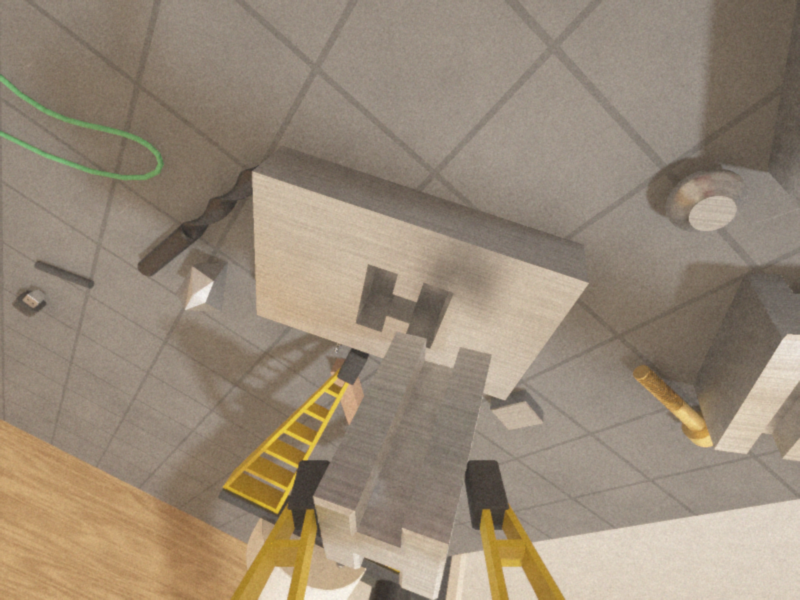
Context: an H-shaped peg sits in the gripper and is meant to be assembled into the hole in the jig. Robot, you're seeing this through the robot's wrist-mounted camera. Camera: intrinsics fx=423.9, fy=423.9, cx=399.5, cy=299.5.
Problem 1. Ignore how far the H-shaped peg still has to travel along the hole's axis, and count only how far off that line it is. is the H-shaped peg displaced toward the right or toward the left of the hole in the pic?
toward the right

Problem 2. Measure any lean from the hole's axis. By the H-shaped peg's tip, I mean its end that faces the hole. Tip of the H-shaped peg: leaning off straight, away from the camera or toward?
Away

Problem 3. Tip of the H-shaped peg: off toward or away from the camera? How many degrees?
Away, 3°

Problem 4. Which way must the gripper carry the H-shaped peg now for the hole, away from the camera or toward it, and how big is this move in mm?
Toward the camera, 2 mm.

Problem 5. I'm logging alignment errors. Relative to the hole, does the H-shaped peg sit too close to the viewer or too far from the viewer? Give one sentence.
It sits too far from the viewer.

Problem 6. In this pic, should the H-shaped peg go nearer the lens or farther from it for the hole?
Nearer

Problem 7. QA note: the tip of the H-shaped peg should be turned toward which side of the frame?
Left

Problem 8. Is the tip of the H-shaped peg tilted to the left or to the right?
The tip is tilted to the right.

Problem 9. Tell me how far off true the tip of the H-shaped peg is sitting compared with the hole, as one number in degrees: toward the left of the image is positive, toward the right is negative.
-5°

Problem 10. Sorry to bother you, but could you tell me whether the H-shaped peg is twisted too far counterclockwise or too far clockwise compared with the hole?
Counterclockwise

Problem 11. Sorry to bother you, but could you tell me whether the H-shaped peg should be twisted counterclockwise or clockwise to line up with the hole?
Clockwise

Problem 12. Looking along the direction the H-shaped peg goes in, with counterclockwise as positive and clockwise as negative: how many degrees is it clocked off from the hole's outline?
12°
